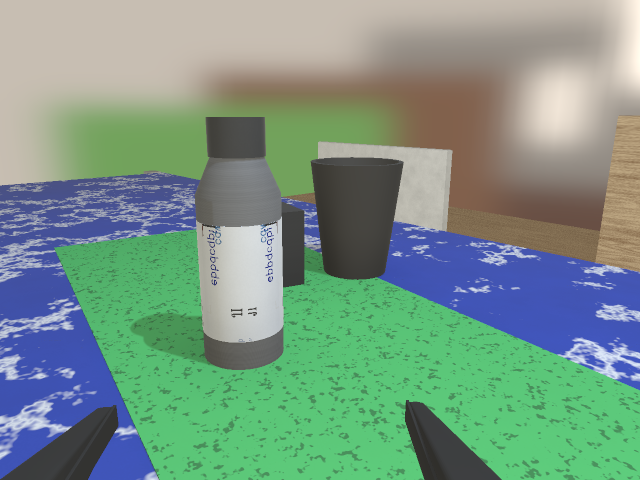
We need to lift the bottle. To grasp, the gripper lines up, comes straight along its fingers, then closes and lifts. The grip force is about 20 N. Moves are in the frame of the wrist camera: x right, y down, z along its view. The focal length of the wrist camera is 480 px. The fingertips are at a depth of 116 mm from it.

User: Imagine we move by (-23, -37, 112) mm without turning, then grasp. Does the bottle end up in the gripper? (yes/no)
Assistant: no

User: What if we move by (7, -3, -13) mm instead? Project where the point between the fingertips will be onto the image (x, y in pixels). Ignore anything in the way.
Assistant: (287, 420)

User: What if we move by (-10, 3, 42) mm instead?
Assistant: (248, 374)

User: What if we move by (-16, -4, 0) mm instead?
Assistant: (198, 395)

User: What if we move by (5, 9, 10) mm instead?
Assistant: (286, 433)

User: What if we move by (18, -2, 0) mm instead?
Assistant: (338, 403)
